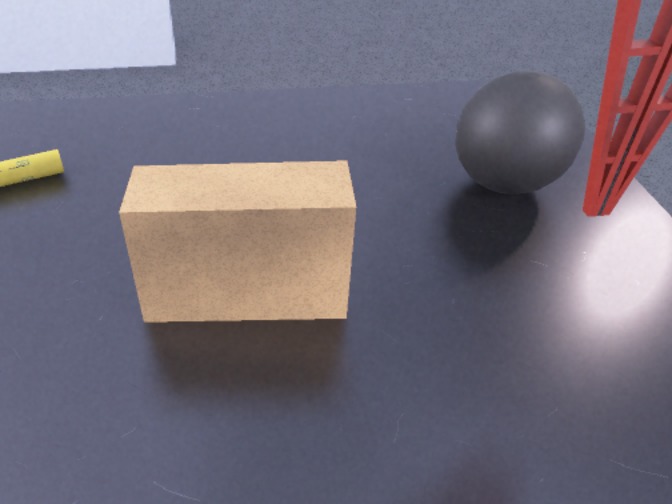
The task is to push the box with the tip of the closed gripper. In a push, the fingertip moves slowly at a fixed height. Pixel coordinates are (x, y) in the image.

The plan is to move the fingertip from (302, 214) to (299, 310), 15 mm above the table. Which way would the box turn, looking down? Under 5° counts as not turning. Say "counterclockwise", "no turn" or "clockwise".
clockwise
